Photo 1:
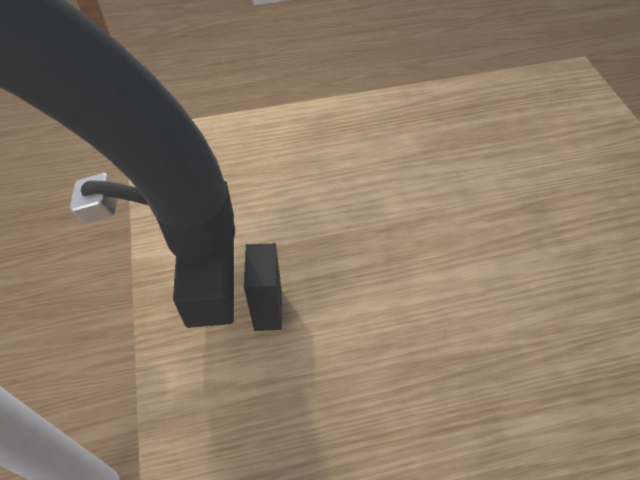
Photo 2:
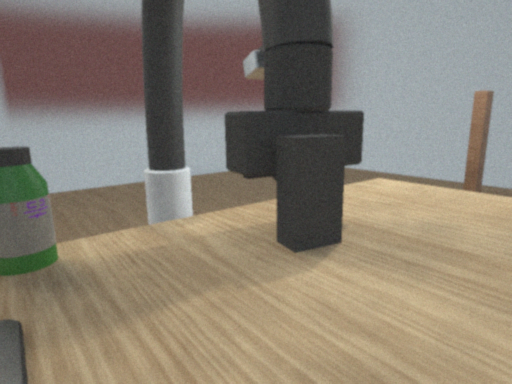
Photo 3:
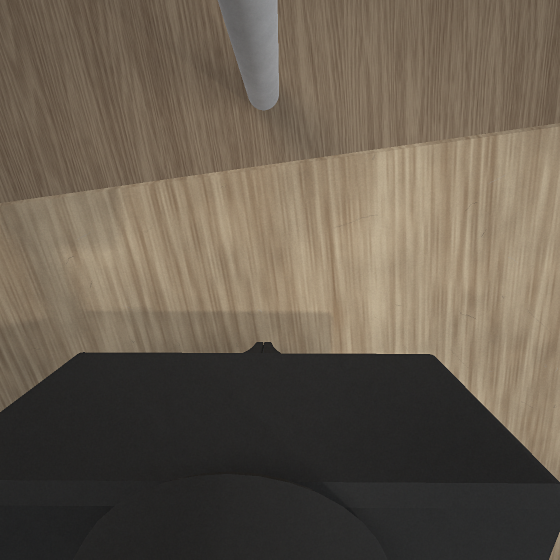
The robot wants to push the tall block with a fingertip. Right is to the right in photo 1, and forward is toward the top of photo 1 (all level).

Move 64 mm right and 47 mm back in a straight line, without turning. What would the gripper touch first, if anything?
The tall block
